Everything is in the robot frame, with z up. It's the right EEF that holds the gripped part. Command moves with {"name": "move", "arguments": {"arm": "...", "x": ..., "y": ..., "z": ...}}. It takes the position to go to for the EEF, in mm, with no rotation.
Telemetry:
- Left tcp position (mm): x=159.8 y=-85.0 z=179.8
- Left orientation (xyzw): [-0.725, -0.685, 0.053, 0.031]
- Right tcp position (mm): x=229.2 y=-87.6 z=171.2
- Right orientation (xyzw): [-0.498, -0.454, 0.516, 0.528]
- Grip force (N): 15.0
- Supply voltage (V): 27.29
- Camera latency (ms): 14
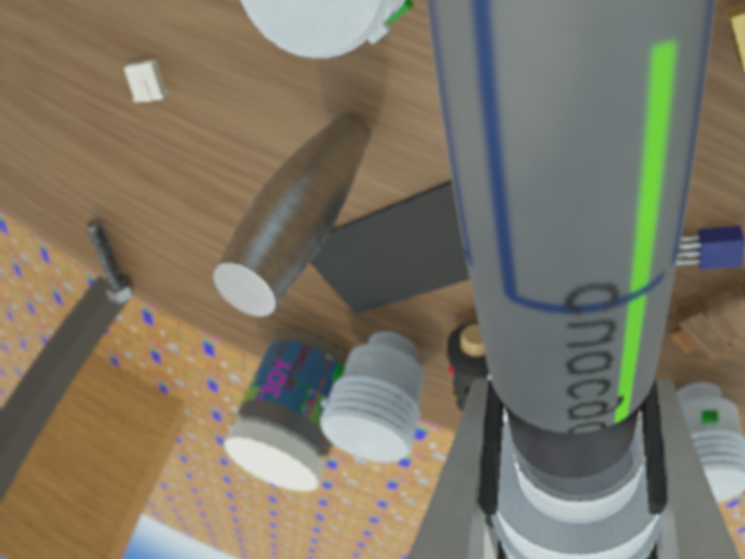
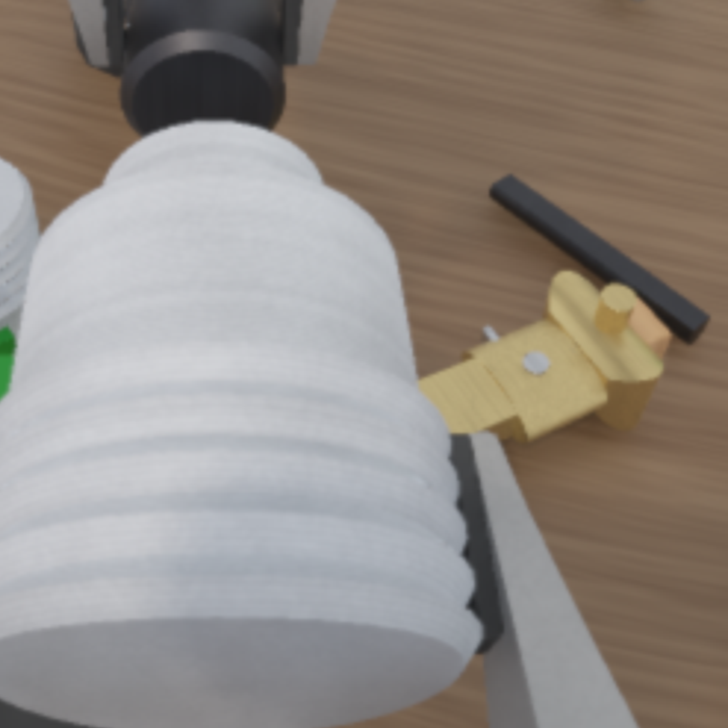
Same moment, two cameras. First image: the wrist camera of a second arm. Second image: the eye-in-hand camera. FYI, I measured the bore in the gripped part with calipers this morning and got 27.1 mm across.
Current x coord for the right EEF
229.2 mm
